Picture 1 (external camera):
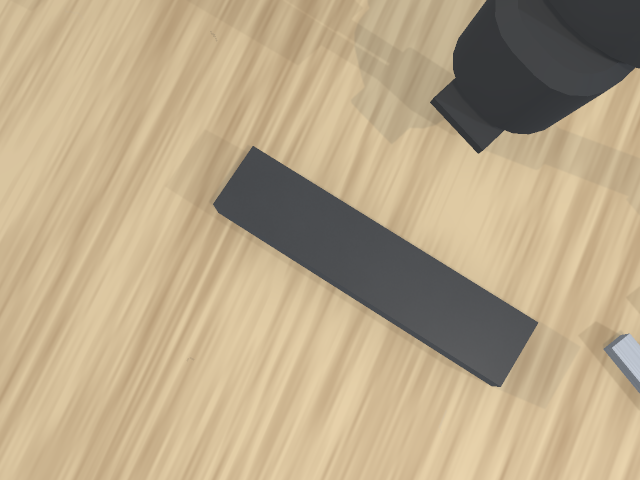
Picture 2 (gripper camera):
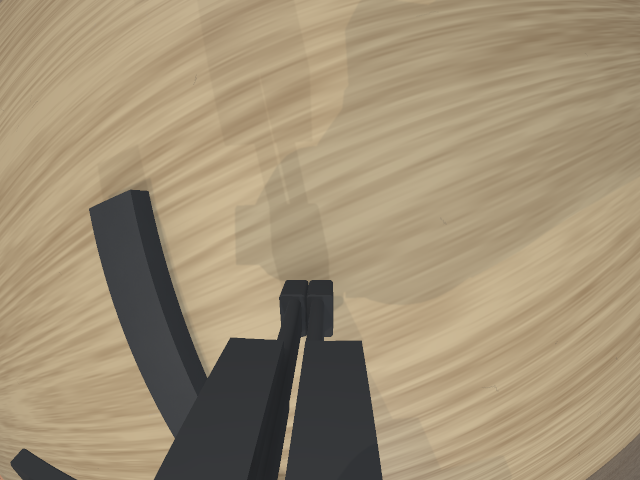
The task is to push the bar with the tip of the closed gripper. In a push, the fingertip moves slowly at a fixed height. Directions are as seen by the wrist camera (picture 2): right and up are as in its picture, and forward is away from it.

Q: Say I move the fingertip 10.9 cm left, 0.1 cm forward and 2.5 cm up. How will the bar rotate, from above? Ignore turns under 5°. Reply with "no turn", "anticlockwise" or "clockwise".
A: anticlockwise
